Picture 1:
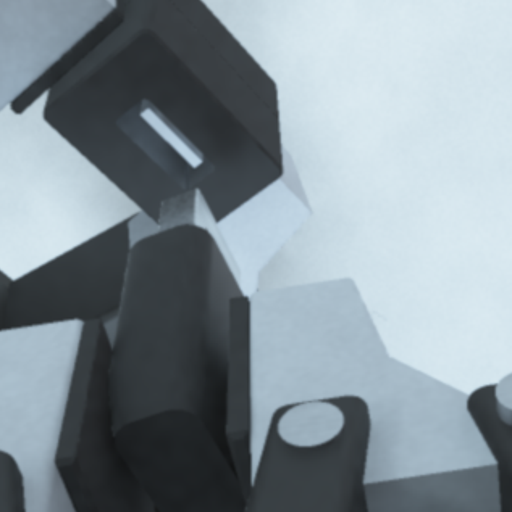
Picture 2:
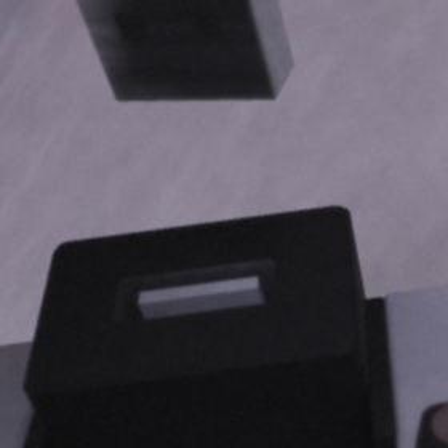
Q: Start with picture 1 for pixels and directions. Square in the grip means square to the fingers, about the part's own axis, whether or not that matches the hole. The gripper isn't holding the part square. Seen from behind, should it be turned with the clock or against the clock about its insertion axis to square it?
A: It should be turned with the clock.

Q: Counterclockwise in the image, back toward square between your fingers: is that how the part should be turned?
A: No

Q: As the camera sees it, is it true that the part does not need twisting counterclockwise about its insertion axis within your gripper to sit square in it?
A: Yes

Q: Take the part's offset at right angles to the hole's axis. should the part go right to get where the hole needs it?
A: no

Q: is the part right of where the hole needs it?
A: yes

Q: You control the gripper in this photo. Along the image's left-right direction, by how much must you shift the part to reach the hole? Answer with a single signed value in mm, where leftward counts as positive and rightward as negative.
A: +5 mm

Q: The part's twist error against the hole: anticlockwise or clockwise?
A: The twist error is clockwise.

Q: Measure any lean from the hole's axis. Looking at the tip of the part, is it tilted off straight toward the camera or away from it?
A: Away

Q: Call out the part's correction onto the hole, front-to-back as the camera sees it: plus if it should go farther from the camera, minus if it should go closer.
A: -2 mm

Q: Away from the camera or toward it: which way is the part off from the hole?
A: away

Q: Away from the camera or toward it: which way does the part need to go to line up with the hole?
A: toward
